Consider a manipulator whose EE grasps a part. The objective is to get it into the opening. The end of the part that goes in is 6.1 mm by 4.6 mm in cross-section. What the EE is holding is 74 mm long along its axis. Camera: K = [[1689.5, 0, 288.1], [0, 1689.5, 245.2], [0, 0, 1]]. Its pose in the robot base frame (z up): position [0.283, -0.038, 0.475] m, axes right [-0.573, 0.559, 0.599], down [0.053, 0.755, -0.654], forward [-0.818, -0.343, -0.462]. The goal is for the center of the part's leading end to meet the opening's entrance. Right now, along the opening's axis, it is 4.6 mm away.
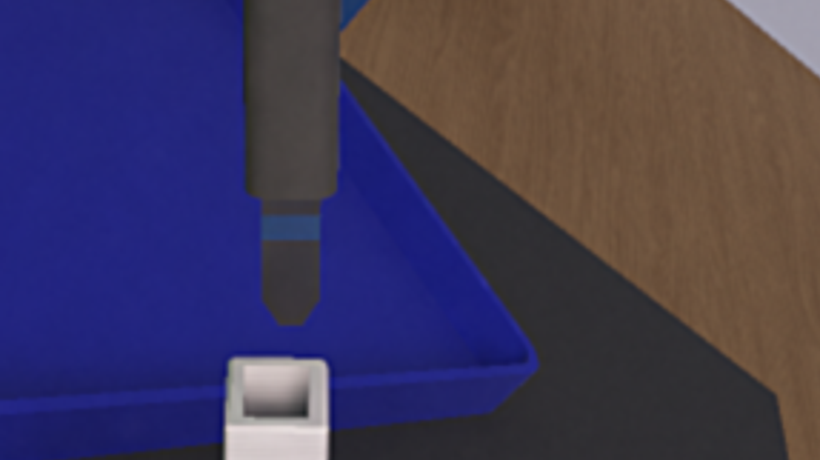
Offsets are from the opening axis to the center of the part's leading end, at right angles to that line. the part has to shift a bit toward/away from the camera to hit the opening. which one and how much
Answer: toward, 4.2 mm
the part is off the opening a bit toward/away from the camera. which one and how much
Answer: away, 4.2 mm
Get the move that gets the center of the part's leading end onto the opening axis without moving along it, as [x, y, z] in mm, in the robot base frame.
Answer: [3.6, 2.3, -0.4]
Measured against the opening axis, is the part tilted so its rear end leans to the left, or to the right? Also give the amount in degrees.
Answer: 1° left
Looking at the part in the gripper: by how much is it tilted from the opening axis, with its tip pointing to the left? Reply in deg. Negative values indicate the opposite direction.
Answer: -1
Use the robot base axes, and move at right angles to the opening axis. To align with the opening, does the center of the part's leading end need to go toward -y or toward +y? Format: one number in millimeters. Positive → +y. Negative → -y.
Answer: 2.3
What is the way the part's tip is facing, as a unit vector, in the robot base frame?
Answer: [-0.37, 0.48, -0.80]
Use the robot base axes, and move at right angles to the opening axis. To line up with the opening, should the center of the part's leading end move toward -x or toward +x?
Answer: +x
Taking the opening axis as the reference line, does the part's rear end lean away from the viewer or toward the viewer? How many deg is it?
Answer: 2° away
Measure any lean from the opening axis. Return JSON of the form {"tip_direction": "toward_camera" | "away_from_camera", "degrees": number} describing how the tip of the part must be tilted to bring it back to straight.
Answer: {"tip_direction": "away_from_camera", "degrees": 2}
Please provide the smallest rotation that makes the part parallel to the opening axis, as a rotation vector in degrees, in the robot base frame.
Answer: [-2, 0, 1]
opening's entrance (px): (277, 391)
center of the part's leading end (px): (290, 316)
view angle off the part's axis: 57°
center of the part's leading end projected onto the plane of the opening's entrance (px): (289, 361)
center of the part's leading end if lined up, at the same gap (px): (278, 346)
